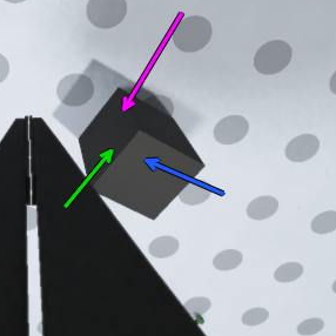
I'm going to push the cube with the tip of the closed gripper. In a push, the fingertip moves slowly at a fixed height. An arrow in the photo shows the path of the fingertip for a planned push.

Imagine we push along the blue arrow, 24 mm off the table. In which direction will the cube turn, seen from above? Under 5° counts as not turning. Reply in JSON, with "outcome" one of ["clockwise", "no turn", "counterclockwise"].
{"outcome": "no turn"}
